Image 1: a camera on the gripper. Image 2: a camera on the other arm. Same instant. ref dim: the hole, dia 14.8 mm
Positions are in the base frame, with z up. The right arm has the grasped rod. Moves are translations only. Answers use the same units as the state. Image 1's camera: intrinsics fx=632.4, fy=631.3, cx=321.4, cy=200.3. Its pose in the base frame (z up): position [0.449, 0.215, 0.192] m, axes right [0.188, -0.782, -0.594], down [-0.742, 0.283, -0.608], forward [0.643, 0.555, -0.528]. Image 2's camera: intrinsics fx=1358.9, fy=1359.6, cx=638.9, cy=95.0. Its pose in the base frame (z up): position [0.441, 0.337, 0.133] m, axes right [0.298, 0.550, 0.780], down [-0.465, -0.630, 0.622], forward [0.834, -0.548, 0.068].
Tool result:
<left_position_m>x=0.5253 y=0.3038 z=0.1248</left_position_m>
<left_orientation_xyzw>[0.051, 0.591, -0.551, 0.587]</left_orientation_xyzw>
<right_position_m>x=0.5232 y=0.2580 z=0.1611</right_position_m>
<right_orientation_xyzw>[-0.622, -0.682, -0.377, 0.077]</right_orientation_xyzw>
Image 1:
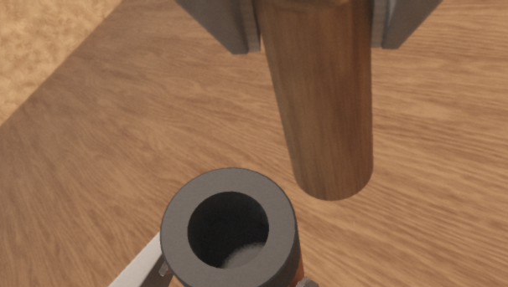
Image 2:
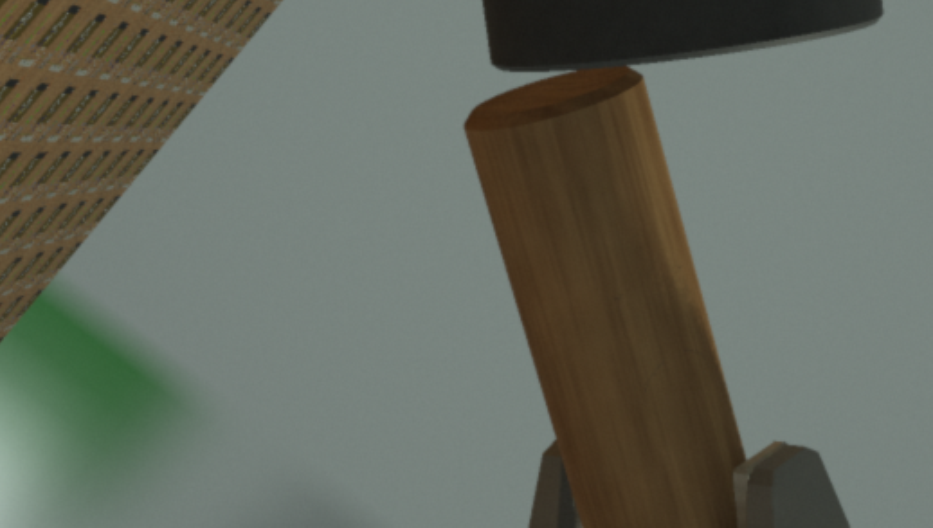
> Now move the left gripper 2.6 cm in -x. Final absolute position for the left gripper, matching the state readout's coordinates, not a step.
x=0.4993 y=0.3038 z=0.1248
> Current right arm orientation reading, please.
[-0.622, -0.682, -0.377, 0.077]
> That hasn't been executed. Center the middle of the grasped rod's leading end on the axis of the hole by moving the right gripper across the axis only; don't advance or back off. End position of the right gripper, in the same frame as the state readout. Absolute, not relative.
x=0.5101 y=0.2737 z=0.1684
